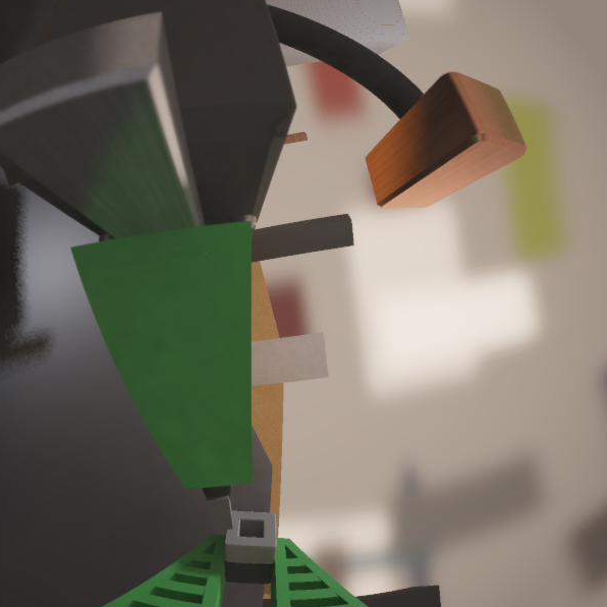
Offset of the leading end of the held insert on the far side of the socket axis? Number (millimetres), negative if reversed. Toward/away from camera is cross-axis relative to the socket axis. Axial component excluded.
0.3

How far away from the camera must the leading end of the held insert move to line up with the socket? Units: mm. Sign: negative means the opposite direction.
-0.3

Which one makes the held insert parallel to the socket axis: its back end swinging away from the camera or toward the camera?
Toward

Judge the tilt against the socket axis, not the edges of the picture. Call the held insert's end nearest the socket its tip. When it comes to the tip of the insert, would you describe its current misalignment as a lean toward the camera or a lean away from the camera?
Toward

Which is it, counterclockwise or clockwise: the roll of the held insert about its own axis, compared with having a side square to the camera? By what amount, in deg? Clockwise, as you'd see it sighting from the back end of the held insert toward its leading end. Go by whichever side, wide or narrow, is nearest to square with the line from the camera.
5 deg clockwise

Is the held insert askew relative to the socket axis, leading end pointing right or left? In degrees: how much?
6 deg right

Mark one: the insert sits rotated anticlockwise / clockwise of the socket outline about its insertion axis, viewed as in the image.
anticlockwise

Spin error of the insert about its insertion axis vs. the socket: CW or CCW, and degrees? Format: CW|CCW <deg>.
CCW 7

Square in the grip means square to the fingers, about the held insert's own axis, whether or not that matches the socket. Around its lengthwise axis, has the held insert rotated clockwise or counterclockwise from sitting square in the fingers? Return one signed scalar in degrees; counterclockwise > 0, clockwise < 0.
0

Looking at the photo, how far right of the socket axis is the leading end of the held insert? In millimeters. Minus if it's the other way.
-8.2

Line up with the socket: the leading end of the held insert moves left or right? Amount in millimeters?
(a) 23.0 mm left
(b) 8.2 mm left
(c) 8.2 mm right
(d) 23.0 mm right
c

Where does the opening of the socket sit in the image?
(251, 528)

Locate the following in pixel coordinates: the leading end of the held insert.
(222, 523)

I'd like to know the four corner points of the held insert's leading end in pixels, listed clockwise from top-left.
(212, 518), (232, 517), (233, 529), (211, 530)

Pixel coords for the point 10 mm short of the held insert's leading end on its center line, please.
(218, 497)

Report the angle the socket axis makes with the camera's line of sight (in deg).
39

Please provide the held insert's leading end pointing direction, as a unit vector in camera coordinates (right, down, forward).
[0.07, 1.00, -0.05]

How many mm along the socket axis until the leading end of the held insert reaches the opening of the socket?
1.4 mm

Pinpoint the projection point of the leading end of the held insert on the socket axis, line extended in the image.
(251, 525)

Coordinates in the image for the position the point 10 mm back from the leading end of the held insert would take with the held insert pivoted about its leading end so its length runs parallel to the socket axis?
(221, 501)
